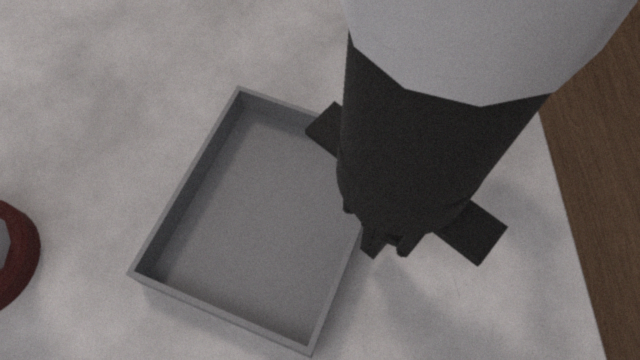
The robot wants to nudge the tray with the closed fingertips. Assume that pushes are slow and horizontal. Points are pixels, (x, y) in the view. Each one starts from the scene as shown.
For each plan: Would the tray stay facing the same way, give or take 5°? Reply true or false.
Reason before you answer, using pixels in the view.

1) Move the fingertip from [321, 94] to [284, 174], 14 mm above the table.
Center of mass: [272, 212]
Looking along the push, its line passes 3 mm right of the center of mass.
That leaves almost no lever to turn it.
Answer: true

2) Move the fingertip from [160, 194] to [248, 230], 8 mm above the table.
Center of mass: [272, 212]
Looking along the push, its line passes 19 mm right of the center of mass.
Pushing on the right turns it counterclockwise.
Answer: false

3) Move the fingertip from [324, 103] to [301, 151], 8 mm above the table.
Center of mass: [272, 212]
Looking along the push, its line passes 1 mm right of the center of mass.
That leaves almost no lever to turn it.
Answer: true

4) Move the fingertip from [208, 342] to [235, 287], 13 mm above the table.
Center of mass: [272, 212]
Looking along the push, its line passes 1 mm right of the center of mass.
That leaves almost no lever to turn it.
Answer: true

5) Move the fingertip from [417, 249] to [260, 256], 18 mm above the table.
Center of mass: [272, 212]
Looking along the push, its line passes 36 mm left of the center of mass.
Pushing on the left turns it clockwise.
Answer: false

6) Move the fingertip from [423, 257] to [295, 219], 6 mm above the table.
Center of mass: [272, 212]
Looking along the push, its line passes 1 mm right of the center of mass.
That leaves almost no lever to turn it.
Answer: true
